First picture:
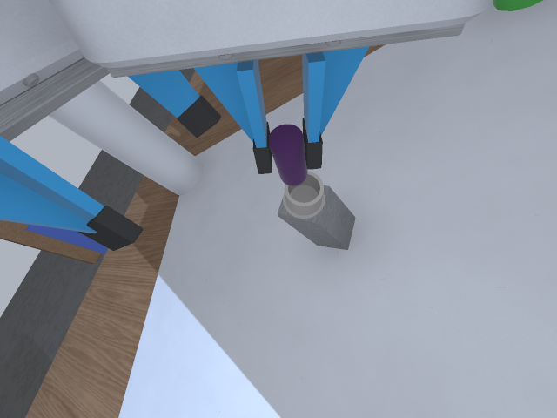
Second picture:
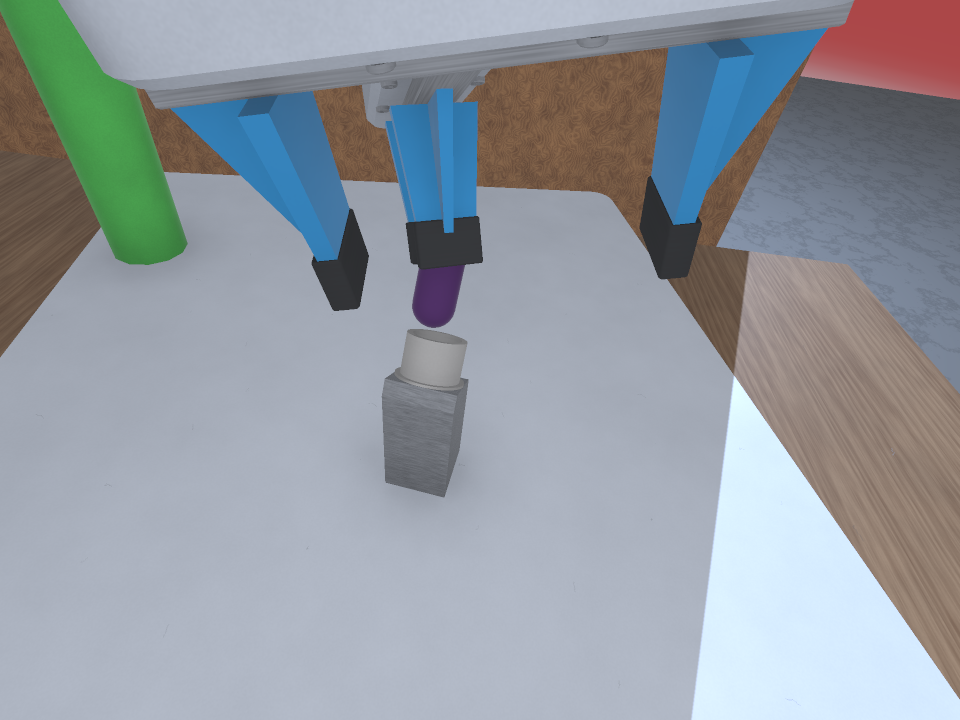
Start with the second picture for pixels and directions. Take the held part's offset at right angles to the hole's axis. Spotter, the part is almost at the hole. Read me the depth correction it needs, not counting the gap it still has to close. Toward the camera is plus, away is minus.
-5.8 mm

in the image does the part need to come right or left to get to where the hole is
right

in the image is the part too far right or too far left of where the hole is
too far left

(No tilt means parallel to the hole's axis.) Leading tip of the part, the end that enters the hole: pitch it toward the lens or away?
Toward the lens

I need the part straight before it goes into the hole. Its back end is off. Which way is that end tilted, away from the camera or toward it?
Toward the camera.
